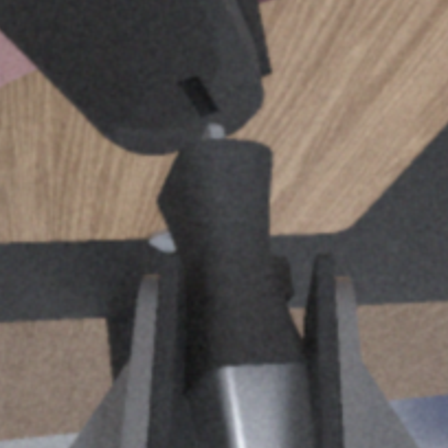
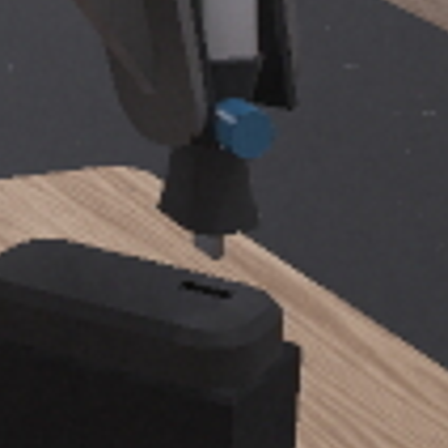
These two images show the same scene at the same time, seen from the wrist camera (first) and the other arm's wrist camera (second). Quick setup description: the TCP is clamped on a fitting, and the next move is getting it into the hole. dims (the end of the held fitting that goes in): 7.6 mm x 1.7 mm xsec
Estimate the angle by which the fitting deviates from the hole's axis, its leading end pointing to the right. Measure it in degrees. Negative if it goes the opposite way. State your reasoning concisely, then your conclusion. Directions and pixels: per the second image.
Leading end at (208, 252)
30 mm back along its center line: (209, 58)
If it were straight, that would be at (217, 61)
The difference has a component of 8.1 px to the left
At about 6.98 px/mm, that's 8.1 / 6.98 = 1.2 mm
Its rear end leans asin(1.2 / 30) = 2° that way, so its leading end points to the right
So: +2

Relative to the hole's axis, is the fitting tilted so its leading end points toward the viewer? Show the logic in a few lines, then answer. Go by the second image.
If it were straight, the fitting would be seen about 68° from end-on
It's seen about 70° from end-on
Its rear end leans 70 - 68 = 2° away from the viewer, so its leading end points toward the viewer
So: Yes

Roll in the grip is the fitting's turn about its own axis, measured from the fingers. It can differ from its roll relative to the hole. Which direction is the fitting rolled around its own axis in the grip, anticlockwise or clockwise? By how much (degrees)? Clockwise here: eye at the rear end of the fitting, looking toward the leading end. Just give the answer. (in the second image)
20° clockwise

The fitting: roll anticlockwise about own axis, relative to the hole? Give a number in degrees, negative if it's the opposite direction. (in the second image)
-37

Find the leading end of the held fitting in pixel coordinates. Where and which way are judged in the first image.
(206, 140)

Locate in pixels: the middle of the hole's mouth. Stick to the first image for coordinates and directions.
(199, 97)

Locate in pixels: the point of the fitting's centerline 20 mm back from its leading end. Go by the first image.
(229, 286)

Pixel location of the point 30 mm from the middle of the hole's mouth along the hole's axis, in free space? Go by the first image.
(235, 319)

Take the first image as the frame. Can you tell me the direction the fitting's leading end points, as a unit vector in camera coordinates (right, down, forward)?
[-0.16, -0.93, 0.33]

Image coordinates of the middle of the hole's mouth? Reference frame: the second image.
(206, 289)

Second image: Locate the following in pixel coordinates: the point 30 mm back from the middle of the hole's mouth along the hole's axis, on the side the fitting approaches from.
(215, 101)

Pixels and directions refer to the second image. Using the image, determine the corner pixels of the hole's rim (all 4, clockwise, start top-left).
(177, 286), (185, 281), (235, 293), (227, 299)

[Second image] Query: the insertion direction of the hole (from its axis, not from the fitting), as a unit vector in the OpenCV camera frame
[-0.13, 0.90, 0.41]

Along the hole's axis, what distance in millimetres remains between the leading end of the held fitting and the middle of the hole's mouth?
6.2 mm

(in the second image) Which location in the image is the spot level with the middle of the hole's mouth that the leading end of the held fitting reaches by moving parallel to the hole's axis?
(206, 289)

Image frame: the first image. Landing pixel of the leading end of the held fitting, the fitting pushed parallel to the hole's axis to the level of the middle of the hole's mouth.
(199, 98)

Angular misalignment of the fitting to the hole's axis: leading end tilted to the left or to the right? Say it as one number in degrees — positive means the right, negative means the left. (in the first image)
0

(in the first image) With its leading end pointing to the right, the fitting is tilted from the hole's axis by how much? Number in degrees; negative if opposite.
0

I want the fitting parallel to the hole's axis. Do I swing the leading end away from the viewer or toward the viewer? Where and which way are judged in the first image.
Toward

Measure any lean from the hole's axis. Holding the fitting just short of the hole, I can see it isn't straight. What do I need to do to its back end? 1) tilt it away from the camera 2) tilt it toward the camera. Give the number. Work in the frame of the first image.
1
